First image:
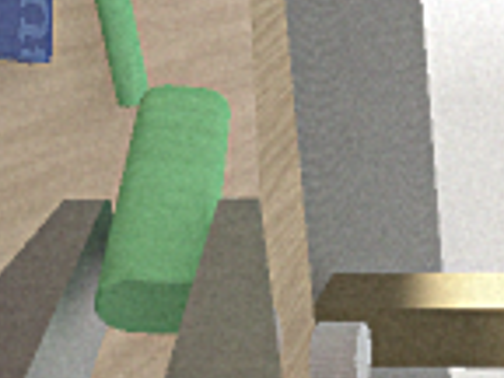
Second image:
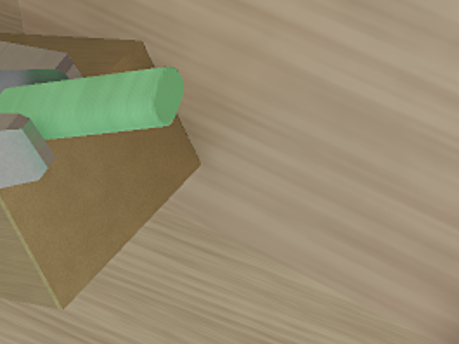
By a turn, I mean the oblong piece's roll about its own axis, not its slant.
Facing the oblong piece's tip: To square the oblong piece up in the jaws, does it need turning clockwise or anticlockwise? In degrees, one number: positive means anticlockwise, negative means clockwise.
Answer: -11

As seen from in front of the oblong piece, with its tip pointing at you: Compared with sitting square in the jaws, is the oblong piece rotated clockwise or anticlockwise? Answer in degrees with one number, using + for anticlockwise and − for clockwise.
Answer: 11

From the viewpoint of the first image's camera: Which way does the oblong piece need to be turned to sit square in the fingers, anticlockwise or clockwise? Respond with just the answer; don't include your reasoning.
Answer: Anticlockwise

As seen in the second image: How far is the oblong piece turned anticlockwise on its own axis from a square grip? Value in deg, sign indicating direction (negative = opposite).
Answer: 11
